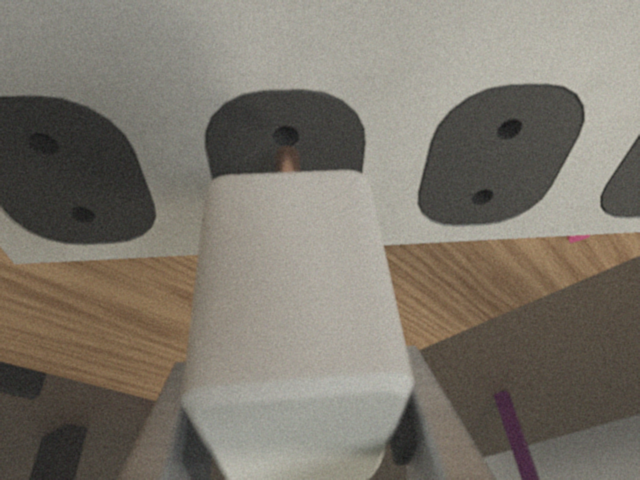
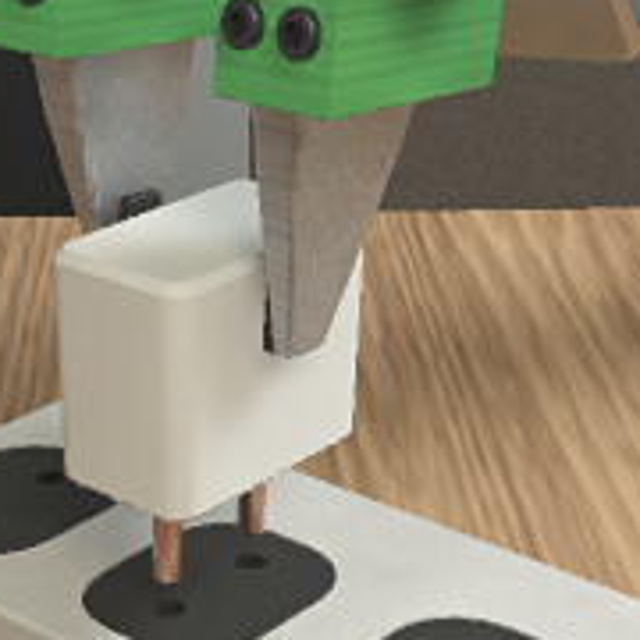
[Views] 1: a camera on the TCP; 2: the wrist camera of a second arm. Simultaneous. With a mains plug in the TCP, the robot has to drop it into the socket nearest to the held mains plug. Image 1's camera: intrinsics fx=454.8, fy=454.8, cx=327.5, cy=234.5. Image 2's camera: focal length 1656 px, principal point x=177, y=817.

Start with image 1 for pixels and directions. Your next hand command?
It's lined up and straight, so slide it straight in.
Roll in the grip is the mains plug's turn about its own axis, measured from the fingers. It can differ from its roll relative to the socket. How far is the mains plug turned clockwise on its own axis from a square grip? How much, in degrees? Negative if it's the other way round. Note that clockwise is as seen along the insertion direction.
0
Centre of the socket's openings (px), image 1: x=287, y=173
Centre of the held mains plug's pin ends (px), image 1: x=288, y=190
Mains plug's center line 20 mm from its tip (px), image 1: x=293, y=271
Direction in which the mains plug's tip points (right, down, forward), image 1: [-0.09, -0.76, 0.65]
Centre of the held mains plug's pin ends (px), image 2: x=210, y=554
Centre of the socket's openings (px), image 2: x=210, y=584
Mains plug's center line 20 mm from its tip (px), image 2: x=211, y=432
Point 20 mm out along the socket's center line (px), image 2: x=210, y=465
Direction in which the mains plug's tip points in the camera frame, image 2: [0.01, 0.79, 0.62]
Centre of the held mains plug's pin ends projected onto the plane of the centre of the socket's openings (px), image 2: x=210, y=584
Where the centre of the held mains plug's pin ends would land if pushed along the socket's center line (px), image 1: x=288, y=173
